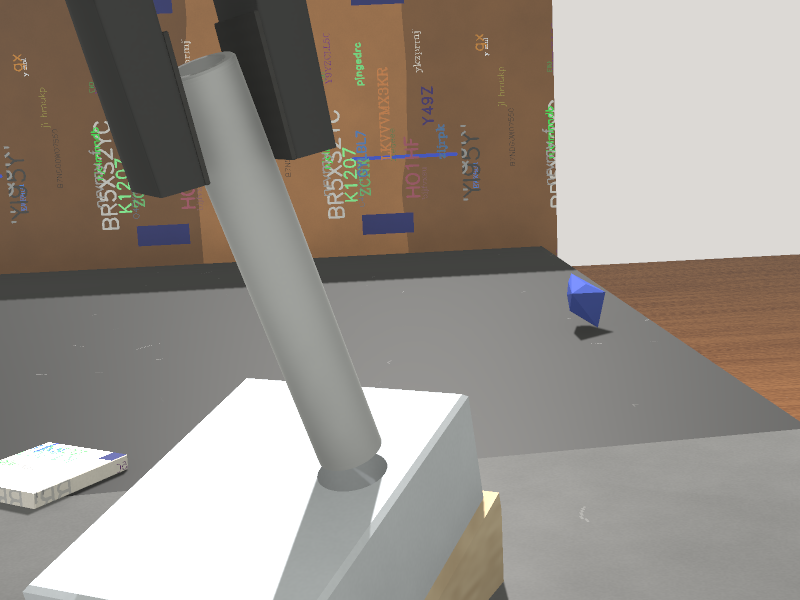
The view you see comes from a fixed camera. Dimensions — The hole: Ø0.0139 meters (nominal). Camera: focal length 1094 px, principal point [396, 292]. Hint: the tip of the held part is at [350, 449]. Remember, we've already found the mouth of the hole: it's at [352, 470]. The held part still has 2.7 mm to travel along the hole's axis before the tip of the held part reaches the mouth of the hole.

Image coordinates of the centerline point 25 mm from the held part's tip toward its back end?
[308, 344]
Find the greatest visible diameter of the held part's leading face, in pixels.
66 px
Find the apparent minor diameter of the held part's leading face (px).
35 px
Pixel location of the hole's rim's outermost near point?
[356, 490]
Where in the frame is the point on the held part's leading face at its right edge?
[381, 439]
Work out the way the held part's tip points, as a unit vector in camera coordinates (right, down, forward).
[0.30, 0.85, 0.43]
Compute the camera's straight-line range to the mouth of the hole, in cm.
21.7 cm
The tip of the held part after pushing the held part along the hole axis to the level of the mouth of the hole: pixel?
[352, 461]
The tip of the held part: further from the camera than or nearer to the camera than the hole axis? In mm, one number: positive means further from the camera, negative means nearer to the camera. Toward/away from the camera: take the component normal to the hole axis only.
3.4
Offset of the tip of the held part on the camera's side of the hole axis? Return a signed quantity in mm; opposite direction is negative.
-3.4
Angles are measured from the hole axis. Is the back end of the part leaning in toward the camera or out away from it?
toward
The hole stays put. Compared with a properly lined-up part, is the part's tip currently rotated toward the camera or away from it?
The tip is rotated 2° away from the camera.
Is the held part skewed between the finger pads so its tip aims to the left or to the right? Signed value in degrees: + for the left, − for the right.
-9
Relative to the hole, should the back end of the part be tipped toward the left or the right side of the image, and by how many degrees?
Toward the right side, 9 degrees
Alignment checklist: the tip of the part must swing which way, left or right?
left
